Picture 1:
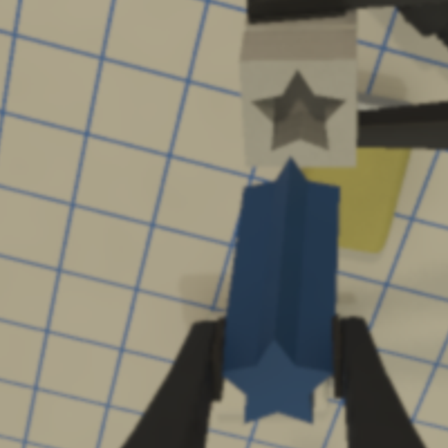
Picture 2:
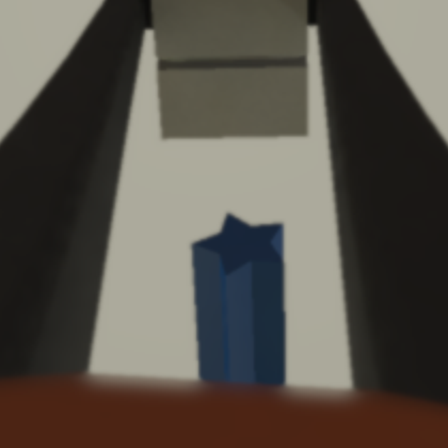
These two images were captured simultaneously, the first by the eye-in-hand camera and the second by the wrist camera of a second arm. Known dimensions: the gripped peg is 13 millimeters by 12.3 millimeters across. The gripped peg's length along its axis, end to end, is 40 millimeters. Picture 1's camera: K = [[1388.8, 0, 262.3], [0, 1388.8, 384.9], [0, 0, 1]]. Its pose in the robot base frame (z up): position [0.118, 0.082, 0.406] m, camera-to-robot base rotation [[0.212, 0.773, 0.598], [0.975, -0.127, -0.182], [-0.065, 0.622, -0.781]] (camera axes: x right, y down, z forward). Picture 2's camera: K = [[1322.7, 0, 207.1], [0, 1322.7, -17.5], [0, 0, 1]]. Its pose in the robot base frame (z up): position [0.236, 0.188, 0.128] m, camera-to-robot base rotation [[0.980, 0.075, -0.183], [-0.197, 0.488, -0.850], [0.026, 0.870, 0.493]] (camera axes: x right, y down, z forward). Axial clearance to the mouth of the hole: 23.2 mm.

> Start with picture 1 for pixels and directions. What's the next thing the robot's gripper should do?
It's lined up and straight, so push it straight in.
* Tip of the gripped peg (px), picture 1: (292,200)
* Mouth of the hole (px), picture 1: (299,115)
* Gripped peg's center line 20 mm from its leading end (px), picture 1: (285,286)
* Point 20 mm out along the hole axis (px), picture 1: (292,186)
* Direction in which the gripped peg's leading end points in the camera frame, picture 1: [0.06, -0.63, 0.77]
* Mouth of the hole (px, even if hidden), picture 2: (235,97)
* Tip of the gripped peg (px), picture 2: (242,242)
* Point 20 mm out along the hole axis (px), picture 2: (240,223)
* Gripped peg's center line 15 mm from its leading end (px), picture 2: (245,326)
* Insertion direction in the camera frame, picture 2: [-0.04, -0.87, -0.49]
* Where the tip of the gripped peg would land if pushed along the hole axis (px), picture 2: (236,98)
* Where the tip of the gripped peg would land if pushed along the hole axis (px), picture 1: (299,116)
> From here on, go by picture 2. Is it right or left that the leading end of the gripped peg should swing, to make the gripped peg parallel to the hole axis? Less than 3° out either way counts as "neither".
neither
